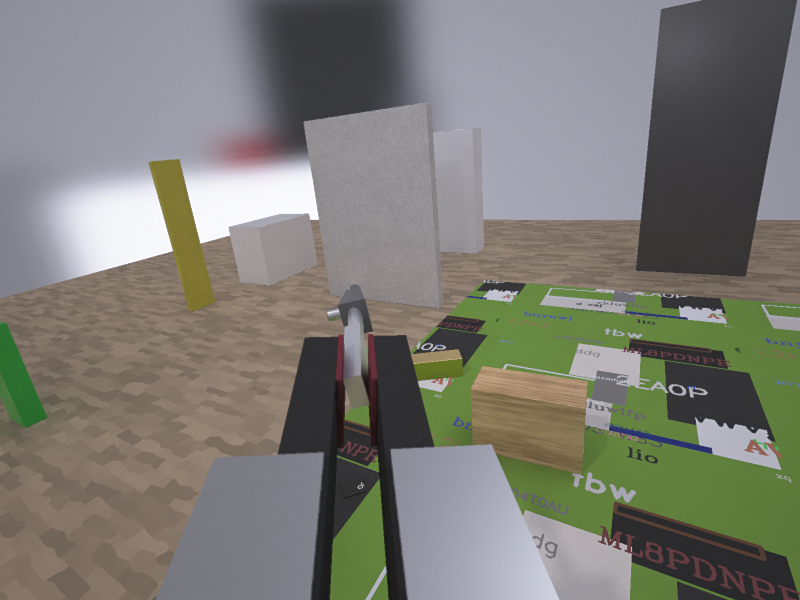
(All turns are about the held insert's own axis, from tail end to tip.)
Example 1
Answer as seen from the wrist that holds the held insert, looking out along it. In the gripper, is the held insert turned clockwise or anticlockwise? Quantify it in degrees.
Anticlockwise, 13 degrees
